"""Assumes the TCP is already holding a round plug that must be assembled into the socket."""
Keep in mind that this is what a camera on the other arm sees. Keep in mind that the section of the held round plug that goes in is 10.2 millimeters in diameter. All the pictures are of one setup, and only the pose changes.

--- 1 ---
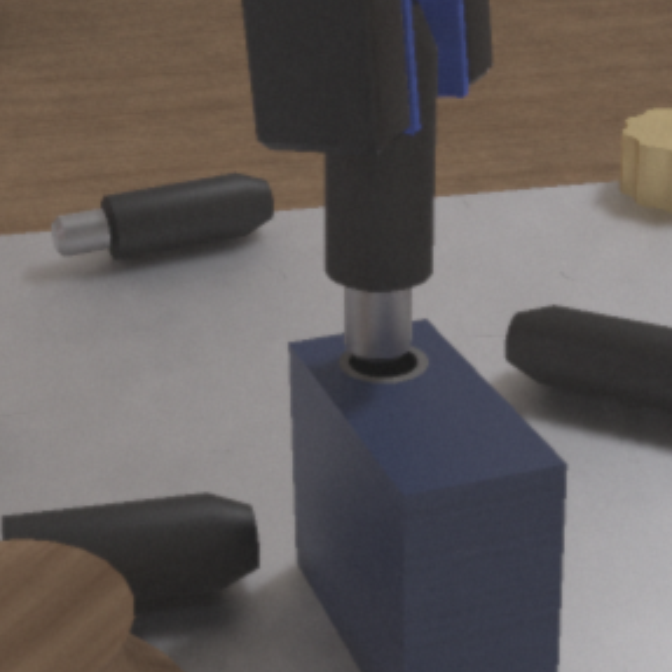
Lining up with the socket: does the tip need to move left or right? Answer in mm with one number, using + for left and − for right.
-0.8
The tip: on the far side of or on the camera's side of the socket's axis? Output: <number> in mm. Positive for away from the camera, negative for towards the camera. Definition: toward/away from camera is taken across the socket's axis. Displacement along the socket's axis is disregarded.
1.1
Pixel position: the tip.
x=377, y=352
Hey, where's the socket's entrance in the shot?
x=383, y=361
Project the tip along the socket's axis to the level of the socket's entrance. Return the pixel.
x=377, y=358
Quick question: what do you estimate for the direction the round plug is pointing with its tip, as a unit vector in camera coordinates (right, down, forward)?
[0.06, 0.93, 0.37]

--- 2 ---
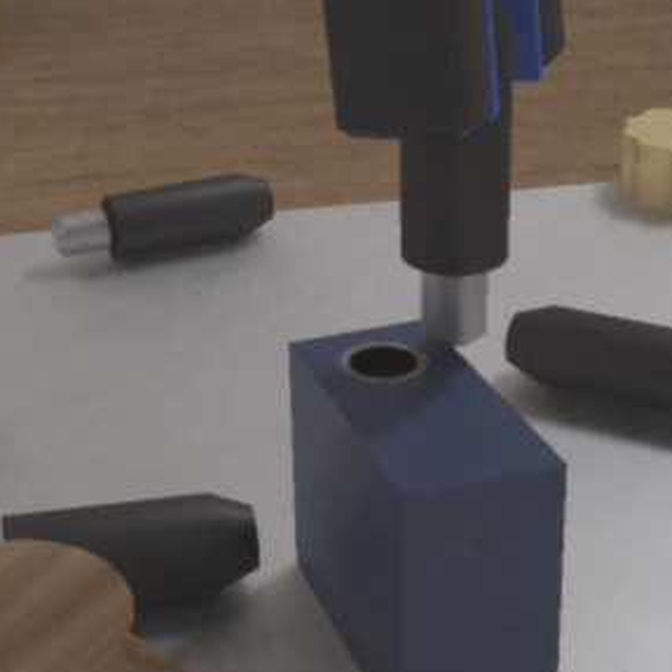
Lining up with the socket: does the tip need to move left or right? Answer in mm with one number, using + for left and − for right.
10.6
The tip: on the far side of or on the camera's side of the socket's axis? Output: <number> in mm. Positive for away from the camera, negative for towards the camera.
5.6
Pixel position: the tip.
x=453, y=336
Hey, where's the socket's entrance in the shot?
x=383, y=361
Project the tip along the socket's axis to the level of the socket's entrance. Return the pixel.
x=453, y=346
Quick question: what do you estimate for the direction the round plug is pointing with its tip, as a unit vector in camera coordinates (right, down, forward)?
[0.08, 0.92, 0.38]

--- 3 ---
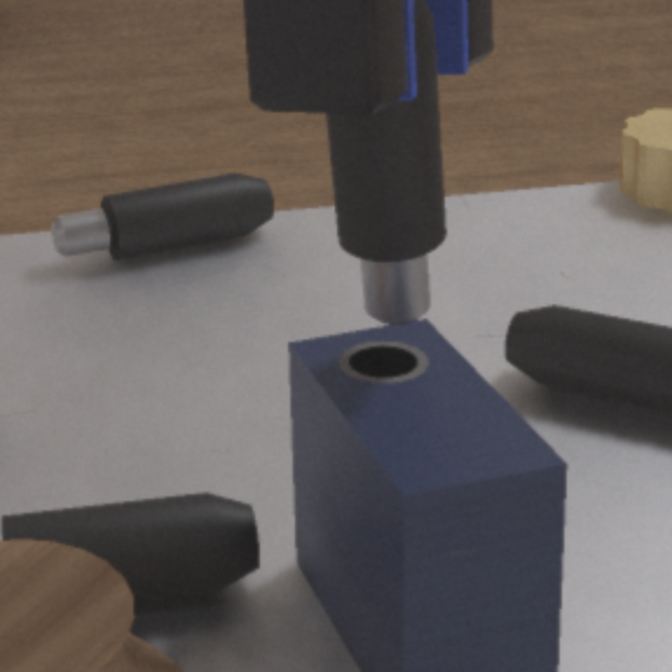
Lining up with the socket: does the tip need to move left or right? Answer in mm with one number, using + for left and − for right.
2.3
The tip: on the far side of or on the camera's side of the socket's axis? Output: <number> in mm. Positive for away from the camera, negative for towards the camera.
4.7
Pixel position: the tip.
x=398, y=313
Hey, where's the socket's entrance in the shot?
x=383, y=361
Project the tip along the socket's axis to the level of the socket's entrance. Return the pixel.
x=398, y=347
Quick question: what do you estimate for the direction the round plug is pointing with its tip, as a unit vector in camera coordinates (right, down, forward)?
[0.15, 0.87, 0.47]

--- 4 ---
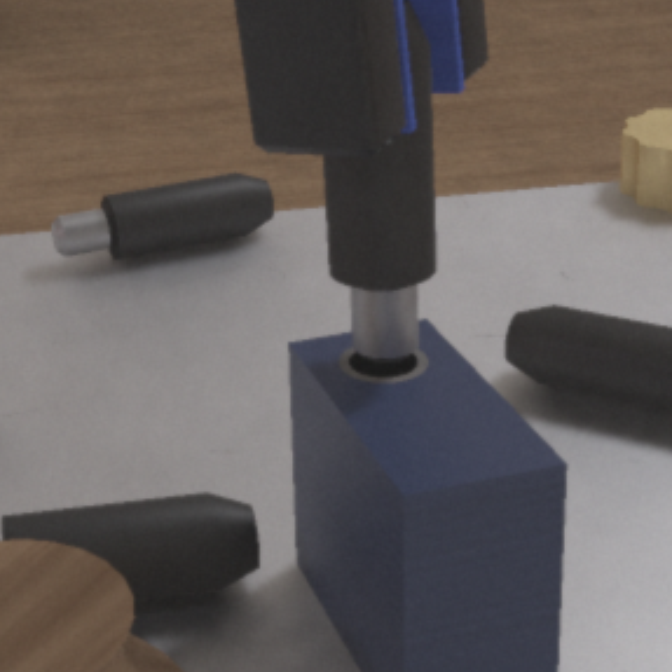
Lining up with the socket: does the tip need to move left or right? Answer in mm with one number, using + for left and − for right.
0.4
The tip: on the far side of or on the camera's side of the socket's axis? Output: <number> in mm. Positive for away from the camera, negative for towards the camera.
1.4
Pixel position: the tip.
x=386, y=353
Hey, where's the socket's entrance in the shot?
x=383, y=361
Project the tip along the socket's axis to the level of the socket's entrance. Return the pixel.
x=386, y=357
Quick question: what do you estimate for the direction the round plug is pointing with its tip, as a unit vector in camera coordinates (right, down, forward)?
[0.10, 0.94, 0.33]

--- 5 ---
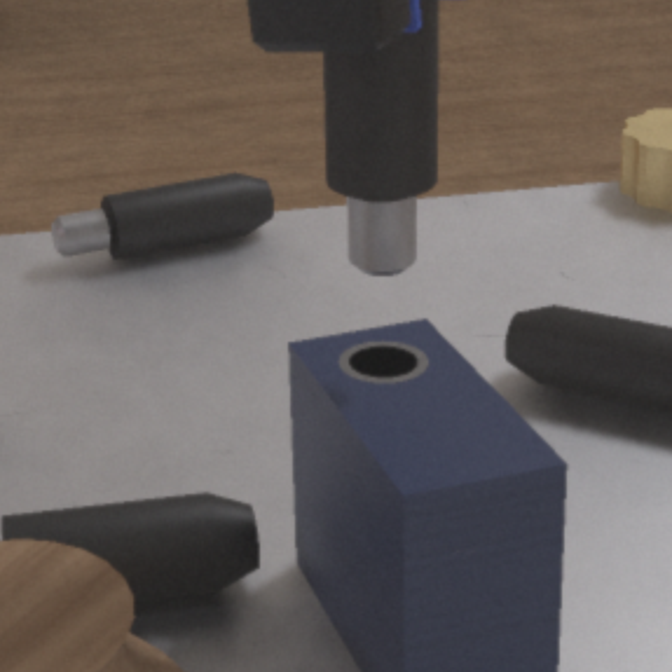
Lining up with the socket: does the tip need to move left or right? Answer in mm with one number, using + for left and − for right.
0.0
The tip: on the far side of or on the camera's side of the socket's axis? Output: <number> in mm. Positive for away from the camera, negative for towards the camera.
0.0
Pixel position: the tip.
x=382, y=266
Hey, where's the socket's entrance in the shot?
x=383, y=361
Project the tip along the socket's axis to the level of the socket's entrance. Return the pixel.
x=383, y=361
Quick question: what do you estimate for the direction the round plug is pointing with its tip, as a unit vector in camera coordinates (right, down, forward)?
[0.08, 0.92, 0.38]

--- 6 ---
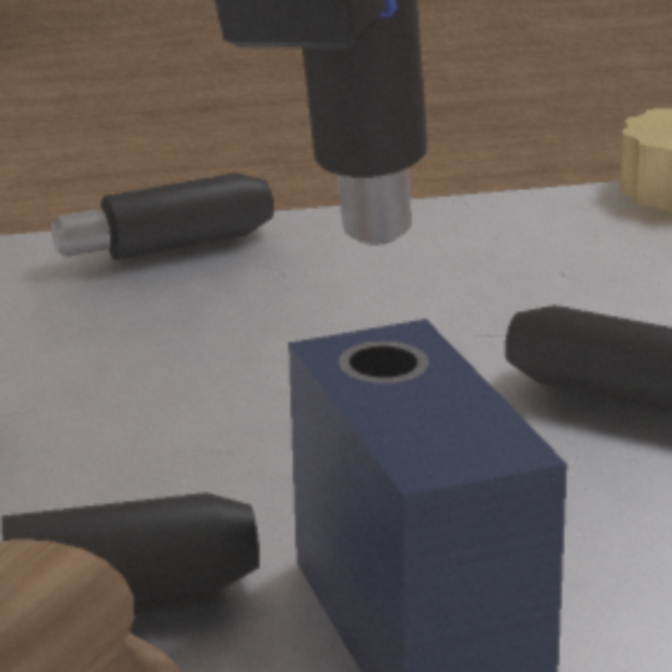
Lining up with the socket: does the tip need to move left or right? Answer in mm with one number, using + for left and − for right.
-0.6
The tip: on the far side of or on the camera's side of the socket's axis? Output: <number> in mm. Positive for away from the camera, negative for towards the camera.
-1.5
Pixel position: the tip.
x=378, y=232
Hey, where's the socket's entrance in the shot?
x=383, y=361
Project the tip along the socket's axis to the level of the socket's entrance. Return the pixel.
x=379, y=366
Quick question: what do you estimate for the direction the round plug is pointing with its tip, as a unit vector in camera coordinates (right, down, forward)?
[0.16, 0.85, 0.50]
